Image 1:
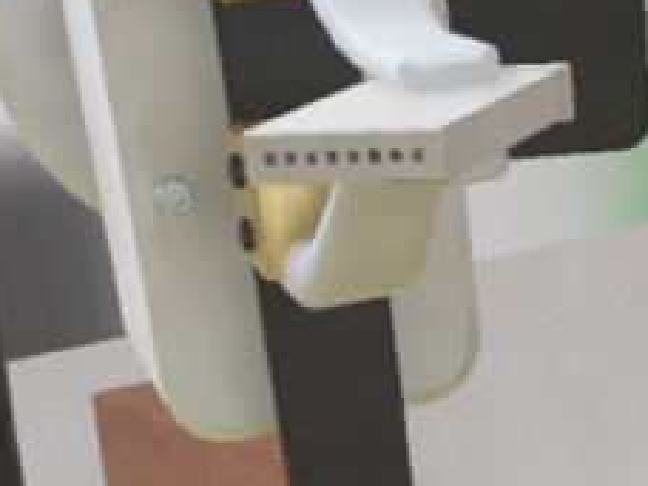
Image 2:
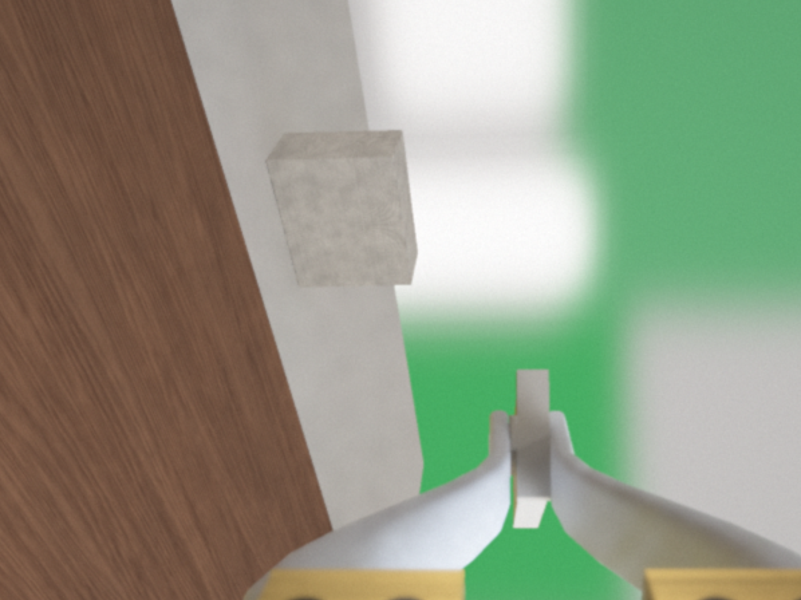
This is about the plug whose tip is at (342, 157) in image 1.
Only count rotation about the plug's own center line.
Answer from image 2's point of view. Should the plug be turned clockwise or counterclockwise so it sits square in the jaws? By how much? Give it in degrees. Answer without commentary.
0.0°
